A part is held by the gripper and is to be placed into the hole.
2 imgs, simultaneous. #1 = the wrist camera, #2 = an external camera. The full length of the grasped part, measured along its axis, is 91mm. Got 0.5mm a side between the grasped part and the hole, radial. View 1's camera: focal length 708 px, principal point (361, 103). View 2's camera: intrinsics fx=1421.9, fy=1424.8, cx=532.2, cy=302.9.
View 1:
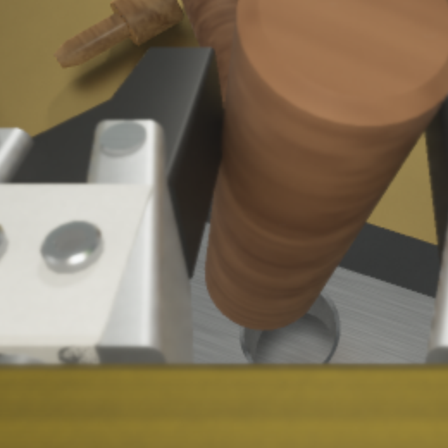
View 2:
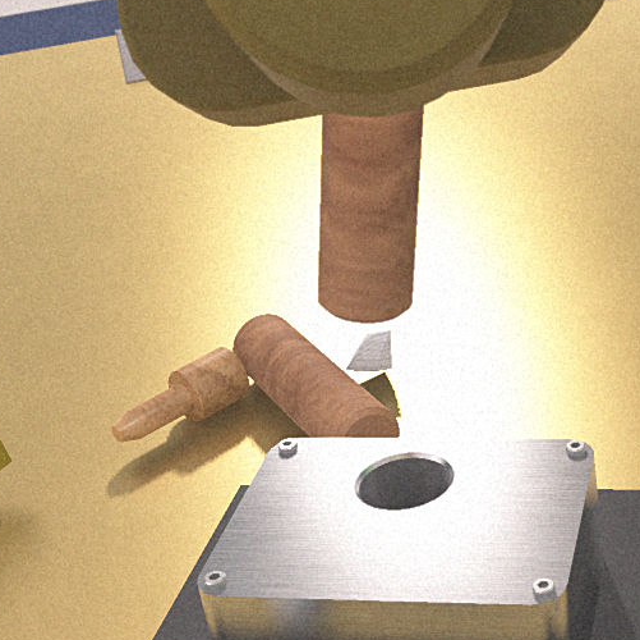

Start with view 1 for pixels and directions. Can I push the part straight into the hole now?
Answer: No. Swing the part's upper end 11° to the left, pivoting on its tip. Move the part 0.0027 m to the right. Then push it straight in.
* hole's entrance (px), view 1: (290, 328)
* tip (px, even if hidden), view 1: (263, 272)
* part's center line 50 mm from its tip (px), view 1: (299, 175)
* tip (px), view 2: (364, 306)
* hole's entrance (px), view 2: (404, 480)
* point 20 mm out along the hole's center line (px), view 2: (394, 419)
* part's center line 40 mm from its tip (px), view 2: (371, 160)
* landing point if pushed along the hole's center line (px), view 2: (394, 481)
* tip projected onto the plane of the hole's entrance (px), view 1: (280, 328)
